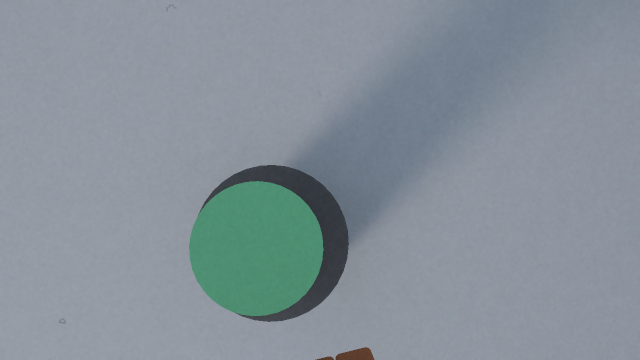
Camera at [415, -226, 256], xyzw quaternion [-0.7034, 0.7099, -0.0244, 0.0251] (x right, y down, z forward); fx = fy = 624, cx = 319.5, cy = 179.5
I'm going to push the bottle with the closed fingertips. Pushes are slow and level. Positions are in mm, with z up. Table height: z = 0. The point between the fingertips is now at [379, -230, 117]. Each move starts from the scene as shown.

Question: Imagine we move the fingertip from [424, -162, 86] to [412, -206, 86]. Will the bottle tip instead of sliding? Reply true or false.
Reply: true

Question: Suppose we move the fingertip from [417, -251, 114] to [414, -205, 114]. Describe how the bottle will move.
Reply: It starts to tip over.
